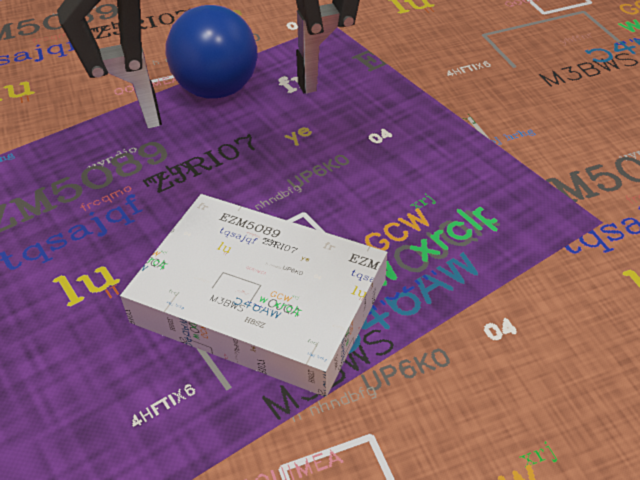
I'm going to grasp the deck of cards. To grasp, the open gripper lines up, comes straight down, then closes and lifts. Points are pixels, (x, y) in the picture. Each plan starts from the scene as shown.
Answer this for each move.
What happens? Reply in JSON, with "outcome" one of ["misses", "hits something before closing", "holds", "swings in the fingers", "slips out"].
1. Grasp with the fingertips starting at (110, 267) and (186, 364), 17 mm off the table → {"outcome": "slips out"}
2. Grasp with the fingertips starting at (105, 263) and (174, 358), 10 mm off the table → {"outcome": "slips out"}
